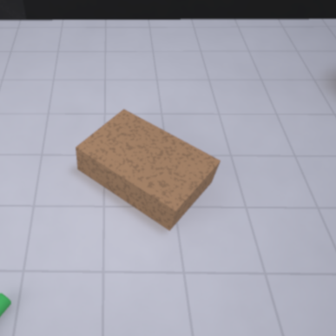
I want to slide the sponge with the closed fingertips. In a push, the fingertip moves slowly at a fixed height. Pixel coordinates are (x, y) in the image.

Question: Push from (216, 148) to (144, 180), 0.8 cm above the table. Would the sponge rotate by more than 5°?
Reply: Yes
